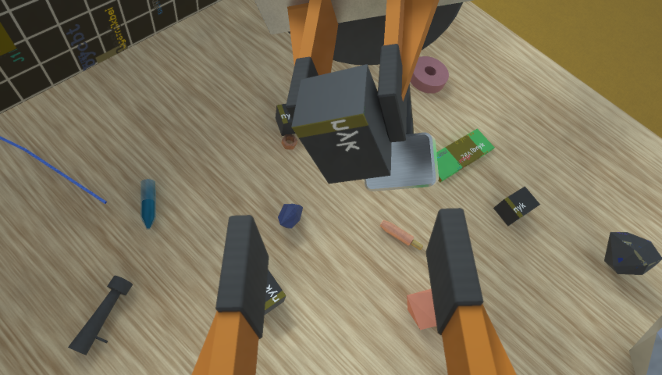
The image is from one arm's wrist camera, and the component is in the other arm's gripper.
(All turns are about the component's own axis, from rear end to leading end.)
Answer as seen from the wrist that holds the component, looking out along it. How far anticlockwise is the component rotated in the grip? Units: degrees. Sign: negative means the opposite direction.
-5.5
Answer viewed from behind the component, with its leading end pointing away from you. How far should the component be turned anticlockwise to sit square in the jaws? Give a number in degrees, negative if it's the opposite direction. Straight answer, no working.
+5.5
